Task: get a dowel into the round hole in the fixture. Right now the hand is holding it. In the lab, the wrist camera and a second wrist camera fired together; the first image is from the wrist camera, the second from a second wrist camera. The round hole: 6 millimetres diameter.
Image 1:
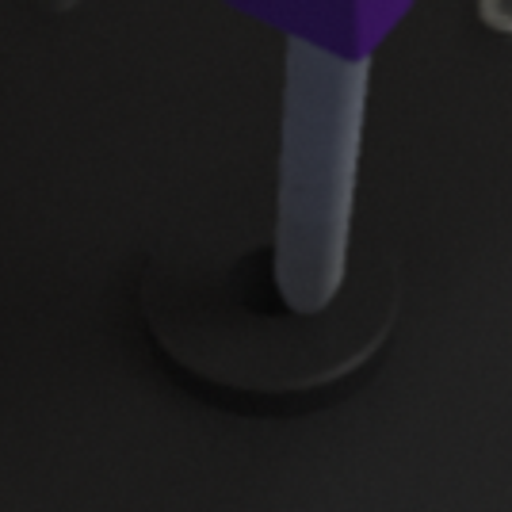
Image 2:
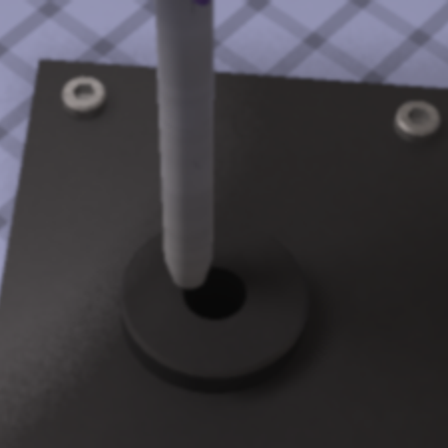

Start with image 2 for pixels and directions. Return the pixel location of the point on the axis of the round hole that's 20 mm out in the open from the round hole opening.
(228, 130)

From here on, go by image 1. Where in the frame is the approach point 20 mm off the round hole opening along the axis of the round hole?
(268, 17)

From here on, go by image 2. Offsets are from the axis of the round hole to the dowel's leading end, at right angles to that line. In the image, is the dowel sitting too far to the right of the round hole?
No

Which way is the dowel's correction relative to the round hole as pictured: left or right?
Right

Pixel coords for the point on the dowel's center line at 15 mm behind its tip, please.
(186, 134)

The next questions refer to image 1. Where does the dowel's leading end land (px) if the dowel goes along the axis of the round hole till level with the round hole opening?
(306, 299)

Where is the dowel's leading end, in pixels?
(306, 294)

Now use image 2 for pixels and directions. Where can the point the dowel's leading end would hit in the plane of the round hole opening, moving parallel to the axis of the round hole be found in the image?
(188, 279)

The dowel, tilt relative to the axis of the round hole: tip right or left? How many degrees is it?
3° right

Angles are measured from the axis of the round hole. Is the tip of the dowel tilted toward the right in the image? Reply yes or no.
yes

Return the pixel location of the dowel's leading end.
(189, 276)

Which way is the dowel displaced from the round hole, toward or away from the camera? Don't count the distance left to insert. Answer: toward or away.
away

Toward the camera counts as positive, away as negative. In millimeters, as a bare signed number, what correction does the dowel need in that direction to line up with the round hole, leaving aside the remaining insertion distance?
1.4

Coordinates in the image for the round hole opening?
(214, 293)

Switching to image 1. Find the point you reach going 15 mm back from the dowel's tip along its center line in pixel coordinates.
(319, 145)

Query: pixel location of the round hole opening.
(270, 281)

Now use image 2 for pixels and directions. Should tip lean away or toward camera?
away

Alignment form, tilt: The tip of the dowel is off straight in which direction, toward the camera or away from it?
The tip is off straight by 10° toward the camera.

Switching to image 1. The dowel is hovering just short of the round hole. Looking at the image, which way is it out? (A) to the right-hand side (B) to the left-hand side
A

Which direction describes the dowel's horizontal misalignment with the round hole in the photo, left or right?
Right
